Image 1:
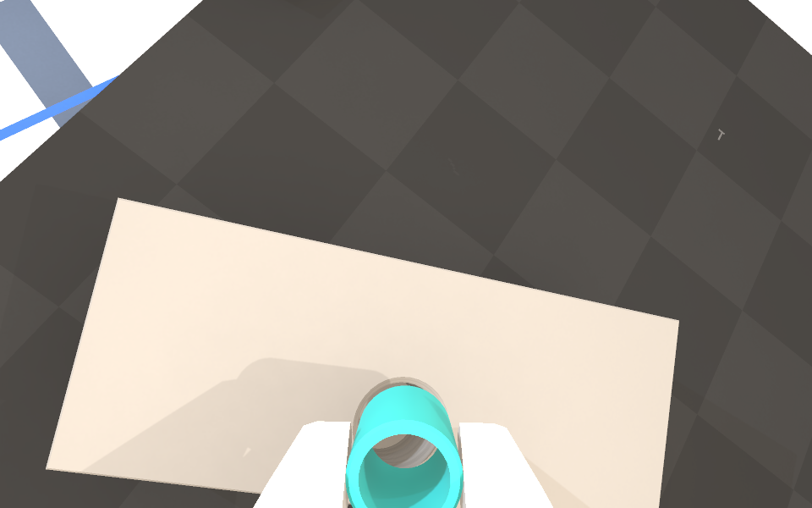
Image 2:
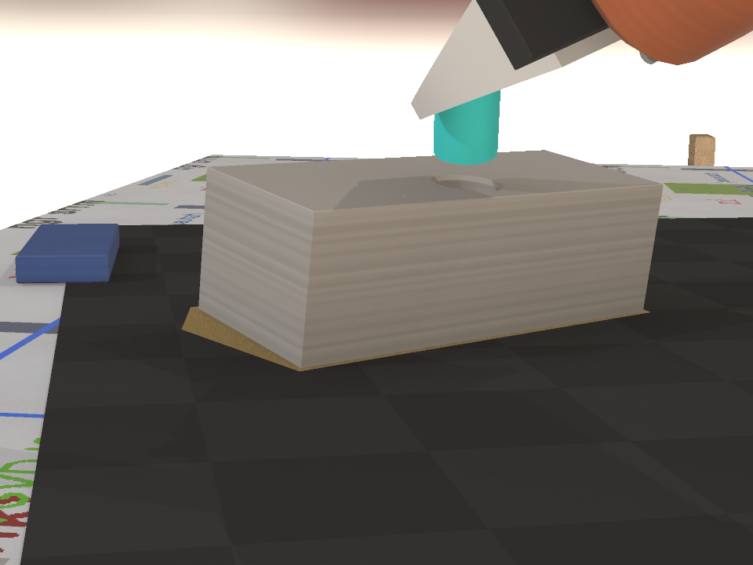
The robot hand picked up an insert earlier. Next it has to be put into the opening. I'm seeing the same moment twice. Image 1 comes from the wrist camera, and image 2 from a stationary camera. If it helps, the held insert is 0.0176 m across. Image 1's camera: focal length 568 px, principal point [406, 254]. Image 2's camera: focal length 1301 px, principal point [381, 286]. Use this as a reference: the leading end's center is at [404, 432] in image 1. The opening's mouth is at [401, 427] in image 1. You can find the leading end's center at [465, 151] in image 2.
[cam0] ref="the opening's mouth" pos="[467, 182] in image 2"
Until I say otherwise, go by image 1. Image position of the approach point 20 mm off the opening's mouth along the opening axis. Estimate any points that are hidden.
[430, 449]
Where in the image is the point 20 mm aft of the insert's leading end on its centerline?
[404, 471]
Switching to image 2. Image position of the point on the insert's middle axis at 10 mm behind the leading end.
[466, 117]
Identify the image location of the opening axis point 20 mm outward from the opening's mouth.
[476, 110]
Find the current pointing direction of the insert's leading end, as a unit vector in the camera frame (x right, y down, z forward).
[0.00, 0.86, 0.51]
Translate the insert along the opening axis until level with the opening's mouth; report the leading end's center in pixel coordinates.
[461, 182]
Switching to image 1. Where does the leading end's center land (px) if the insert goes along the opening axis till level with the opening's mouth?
[394, 423]
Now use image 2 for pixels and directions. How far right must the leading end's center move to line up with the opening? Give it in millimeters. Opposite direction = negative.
1.7
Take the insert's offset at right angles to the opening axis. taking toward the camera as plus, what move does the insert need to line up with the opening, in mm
-0.8 mm
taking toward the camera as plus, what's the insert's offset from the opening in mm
+0.8 mm
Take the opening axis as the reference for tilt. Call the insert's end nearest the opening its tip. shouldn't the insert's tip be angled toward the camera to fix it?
yes
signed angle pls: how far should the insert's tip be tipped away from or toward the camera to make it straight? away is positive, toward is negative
-15°
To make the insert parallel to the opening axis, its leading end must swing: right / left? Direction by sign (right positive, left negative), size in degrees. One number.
-4
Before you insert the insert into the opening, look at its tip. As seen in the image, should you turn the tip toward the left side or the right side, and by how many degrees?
The left side, 4 degrees
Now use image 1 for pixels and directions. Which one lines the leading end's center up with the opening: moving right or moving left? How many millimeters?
right, 1.6 mm
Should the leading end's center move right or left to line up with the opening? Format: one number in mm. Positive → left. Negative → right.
-1.6
